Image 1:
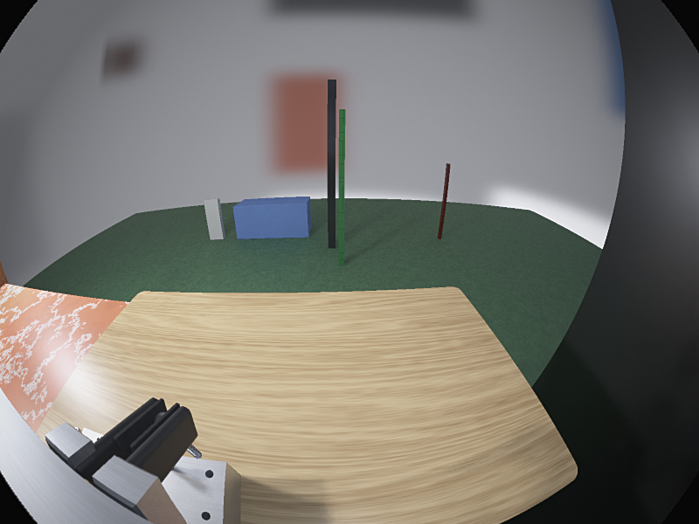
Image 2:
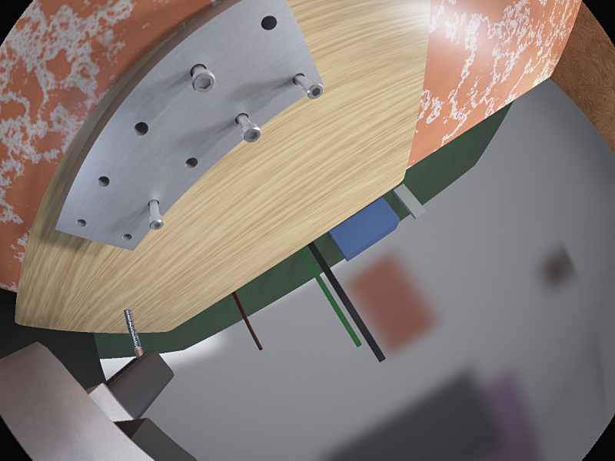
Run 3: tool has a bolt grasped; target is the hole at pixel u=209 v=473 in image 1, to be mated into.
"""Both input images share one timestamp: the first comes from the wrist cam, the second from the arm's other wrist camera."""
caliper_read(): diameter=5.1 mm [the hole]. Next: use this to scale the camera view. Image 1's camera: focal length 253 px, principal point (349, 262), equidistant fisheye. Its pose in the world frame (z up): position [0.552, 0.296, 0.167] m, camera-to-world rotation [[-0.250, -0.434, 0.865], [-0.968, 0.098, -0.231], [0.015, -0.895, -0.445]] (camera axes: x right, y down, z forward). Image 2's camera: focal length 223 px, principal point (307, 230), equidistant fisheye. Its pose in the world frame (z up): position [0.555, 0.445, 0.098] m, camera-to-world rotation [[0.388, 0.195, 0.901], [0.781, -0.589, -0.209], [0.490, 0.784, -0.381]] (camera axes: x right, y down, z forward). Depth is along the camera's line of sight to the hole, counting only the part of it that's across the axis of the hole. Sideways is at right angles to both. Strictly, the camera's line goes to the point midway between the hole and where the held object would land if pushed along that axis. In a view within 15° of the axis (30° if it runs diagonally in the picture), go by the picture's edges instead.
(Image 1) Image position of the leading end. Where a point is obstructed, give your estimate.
(198, 455)
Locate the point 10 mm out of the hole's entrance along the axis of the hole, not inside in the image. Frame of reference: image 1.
(201, 468)
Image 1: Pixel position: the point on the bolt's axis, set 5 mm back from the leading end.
(193, 451)
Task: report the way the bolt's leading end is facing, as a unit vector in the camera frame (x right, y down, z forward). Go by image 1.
[-0.01, 0.90, 0.45]
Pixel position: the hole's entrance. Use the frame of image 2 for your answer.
(127, 237)
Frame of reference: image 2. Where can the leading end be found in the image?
(127, 310)
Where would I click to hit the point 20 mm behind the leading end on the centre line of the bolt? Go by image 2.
(139, 354)
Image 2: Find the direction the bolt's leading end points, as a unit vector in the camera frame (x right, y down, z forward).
[-0.49, -0.78, 0.38]
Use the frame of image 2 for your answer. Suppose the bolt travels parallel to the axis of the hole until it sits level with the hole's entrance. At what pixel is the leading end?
(118, 247)
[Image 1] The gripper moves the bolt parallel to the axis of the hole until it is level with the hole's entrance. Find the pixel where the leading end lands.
(225, 477)
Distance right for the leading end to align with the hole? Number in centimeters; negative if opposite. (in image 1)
-0.94
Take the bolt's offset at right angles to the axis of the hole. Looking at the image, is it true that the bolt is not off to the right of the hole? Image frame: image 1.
No
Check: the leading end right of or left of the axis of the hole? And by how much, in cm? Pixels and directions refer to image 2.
Left, 0.53 cm
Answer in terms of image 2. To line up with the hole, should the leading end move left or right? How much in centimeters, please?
Right, 0.53 cm
